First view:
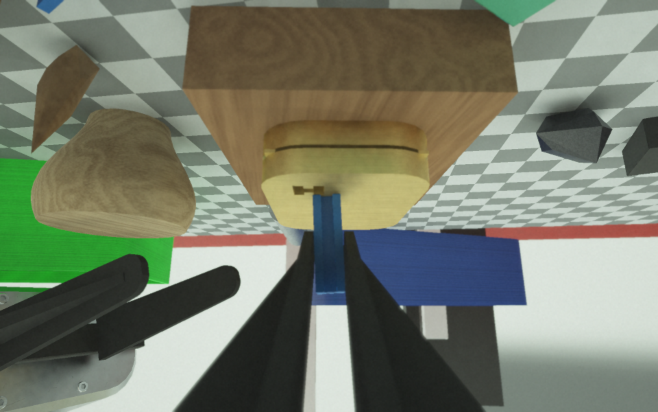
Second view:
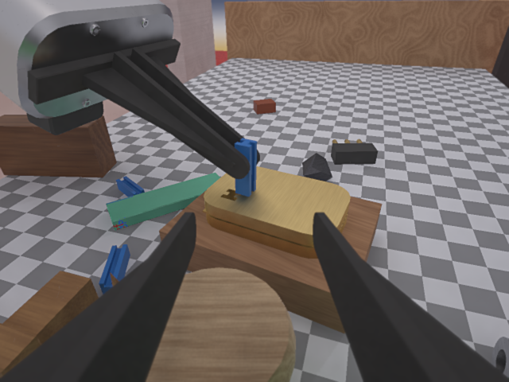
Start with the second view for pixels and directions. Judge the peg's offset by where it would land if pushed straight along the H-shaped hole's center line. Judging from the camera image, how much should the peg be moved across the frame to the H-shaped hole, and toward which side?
8.0 mm toward the left
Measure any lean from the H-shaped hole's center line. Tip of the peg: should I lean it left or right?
Right.
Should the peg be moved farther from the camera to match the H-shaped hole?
No
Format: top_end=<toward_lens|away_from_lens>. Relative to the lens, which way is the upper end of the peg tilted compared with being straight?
top_end=away_from_lens
